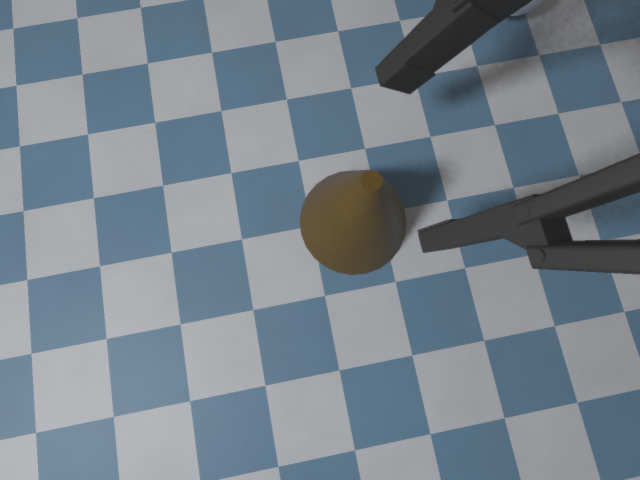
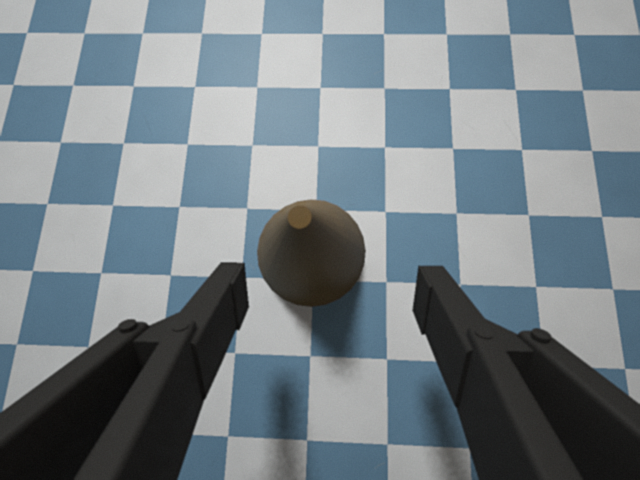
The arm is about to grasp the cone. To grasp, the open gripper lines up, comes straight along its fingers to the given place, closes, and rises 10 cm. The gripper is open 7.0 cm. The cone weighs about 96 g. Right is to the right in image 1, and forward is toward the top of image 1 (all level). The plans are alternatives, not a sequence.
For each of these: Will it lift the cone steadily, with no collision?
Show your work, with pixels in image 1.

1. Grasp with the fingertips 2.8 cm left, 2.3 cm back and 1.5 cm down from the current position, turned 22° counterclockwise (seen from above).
Open fingertips: (312, 157) and (392, 270)
Their height above the table: 4.6 cm
Way in: clear.
The fingers overlap it by 3.3 cm from their tips.
Width at the pads: 3.6 cm
Once gripped, the pads press on it about 20° from head-on.
Weight: about 96 g
Center of mass: (356, 212)
The pads can hold that.
Answer: Yes

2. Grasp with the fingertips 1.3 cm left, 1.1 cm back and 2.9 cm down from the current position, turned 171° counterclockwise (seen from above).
Open fingertips: (371, 137) and (382, 261)
Their height above the table: 3.2 cm
Way in: clear.
The fingers overlap it by 4.3 cm from their tips.
Width at the pads: 4.7 cm
Once gripped, the pads press on it about 20° from head-on.
Weight: about 96 g
Center of mass: (356, 212)
The pads can hold that.
Answer: Yes
